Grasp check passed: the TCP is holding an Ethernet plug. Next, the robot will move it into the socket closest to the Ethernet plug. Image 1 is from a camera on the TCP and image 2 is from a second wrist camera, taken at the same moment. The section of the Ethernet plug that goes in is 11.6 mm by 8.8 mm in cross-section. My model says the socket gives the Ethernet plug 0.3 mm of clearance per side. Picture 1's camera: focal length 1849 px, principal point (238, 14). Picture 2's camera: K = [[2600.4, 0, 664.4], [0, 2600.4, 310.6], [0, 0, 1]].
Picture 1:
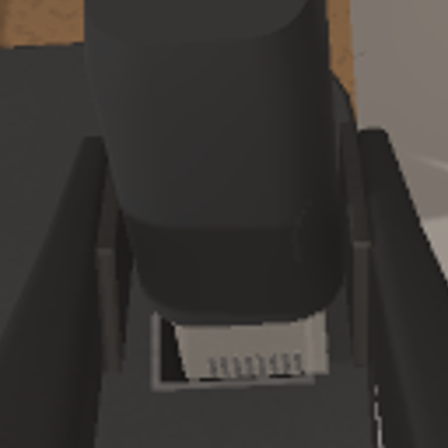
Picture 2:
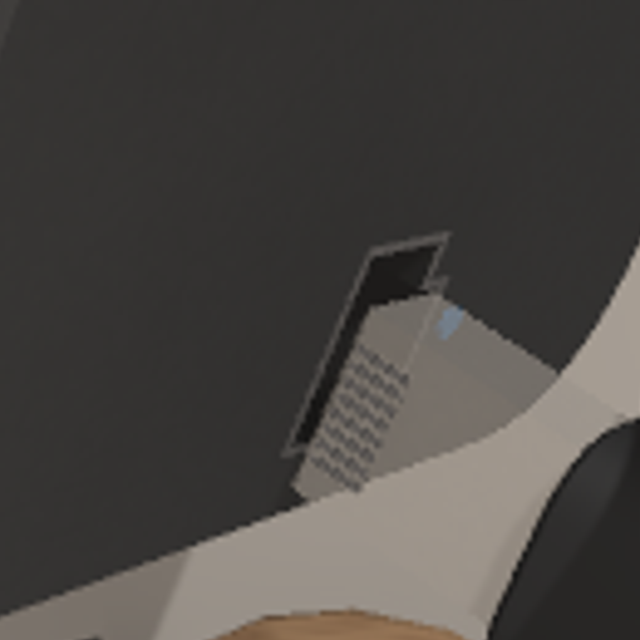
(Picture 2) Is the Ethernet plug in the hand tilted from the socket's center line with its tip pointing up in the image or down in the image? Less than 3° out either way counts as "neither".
neither

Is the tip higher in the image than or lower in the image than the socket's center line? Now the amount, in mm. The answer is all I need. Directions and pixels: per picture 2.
2 mm lower

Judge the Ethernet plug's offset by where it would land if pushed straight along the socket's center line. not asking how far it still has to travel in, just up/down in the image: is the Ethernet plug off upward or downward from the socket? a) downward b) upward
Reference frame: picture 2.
a
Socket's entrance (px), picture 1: (232, 340)
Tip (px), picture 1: (256, 340)
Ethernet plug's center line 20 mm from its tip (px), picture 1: (237, 217)
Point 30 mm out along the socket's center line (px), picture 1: (197, 146)
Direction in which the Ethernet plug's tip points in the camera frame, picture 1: [0.08, 0.60, 0.80]
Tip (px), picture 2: (360, 387)
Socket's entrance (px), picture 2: (366, 343)
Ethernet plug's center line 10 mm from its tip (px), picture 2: (502, 483)
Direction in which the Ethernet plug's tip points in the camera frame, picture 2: [-0.80, -0.51, 0.32]
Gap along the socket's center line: 1 mm
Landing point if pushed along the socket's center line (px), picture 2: (345, 377)
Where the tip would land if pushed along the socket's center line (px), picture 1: (257, 346)

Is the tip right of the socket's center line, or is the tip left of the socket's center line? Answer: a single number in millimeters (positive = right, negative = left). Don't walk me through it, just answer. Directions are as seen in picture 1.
2
